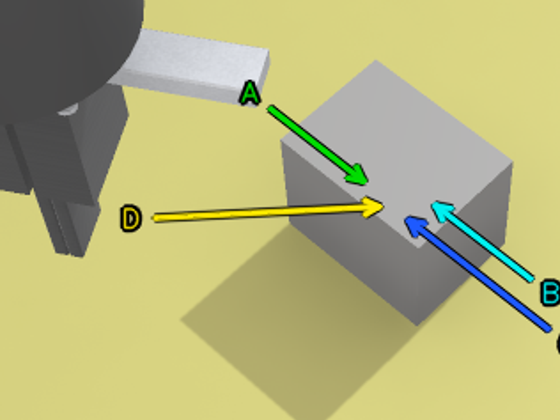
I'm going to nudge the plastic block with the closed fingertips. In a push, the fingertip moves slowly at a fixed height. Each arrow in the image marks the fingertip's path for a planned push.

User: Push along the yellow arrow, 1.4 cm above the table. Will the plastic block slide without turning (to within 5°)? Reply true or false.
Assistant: false
